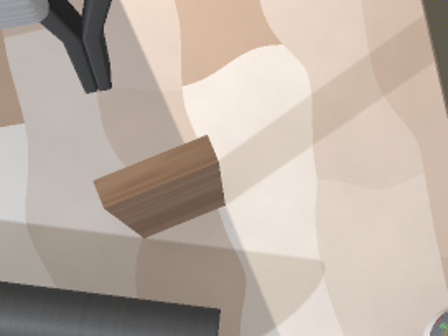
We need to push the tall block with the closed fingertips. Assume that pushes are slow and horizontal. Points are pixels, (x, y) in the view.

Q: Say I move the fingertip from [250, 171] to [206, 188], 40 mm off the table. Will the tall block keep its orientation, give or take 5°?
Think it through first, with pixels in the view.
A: In the view, it goes mostly left.
The center of mass is at [170, 195]. Projected to the push's height, it's at [174, 202].
The push's line passes through the center of mass.
Pushing left, through the center of mass, slides it with almost no turn.
Answer: Yes
